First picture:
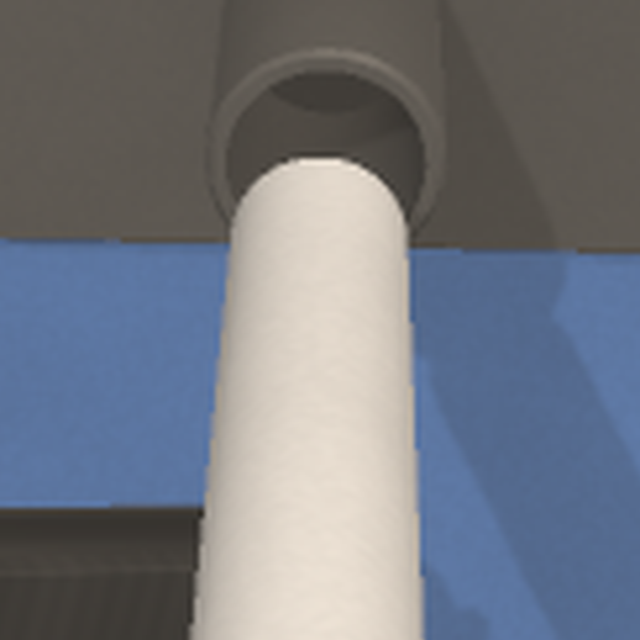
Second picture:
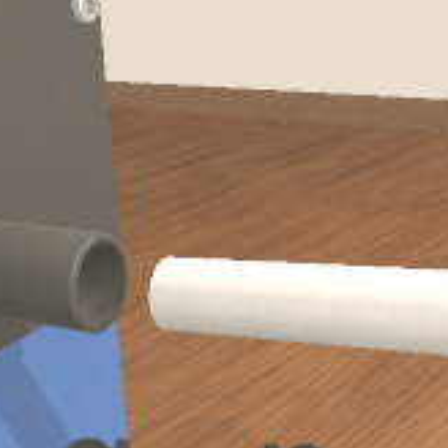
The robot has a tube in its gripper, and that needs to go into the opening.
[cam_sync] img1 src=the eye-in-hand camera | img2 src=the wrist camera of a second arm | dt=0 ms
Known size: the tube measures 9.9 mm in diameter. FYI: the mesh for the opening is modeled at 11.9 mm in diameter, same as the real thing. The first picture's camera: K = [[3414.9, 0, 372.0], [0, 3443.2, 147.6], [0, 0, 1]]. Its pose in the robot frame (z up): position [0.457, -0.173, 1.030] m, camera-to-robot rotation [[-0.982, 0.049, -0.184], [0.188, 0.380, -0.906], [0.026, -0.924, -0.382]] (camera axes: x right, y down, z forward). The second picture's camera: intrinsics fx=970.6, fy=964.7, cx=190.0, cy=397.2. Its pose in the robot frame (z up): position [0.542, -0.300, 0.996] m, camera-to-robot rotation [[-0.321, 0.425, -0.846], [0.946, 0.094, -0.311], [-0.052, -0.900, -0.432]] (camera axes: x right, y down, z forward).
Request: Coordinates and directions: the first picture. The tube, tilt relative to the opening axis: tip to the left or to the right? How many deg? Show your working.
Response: Tip at x=319, y=241
30 mm back along its center line: x=312, y=462
If it were straight, that would be at x=310, y=499
The difference has a component of 0.8 px to the right
At about 20.96 px/mm, that's 0.8 / 20.96 = 0.0 mm
Its tail end leans asin(0.0 / 30) = 0° that way
Answer: 0 degrees

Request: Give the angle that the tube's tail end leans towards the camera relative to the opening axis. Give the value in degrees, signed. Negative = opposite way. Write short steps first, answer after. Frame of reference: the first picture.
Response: Tip at x=319, y=241
30 mm back along its center line: x=312, y=462
If it were straight, that would be at x=310, y=499
The difference has a component of 36.7 px nearer to the camera
At about 18.74 px/mm, that's 36.7 / 18.74 = 2.0 mm
Its tail end leans asin(2.0 / 30) = 4° that way, so its tip points further from the camera
Answer: +4

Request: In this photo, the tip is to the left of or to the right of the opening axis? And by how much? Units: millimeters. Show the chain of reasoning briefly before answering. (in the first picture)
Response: Tip at x=319, y=241, opening at x=325, y=165
Gap along the axis ≈ 11.1 mm
Pushed straight in, it lands at x=321, y=164
Its miss has a component of 4.4 px to the left
Scale that way ≈ 16.97 px/mm
Offset = 4.4 / 16.97 = 0.3 mm
Answer: 0.3 mm left
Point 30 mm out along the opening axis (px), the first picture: x=319, y=395
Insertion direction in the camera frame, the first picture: [0.00, -0.38, 0.92]
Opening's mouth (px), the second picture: x=102, y=283
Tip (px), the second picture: x=168, y=293
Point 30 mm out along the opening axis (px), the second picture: x=298, y=311
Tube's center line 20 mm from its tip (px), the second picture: x=305, y=303
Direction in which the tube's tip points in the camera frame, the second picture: [-0.86, -0.11, 0.49]
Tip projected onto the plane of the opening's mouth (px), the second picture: x=101, y=284
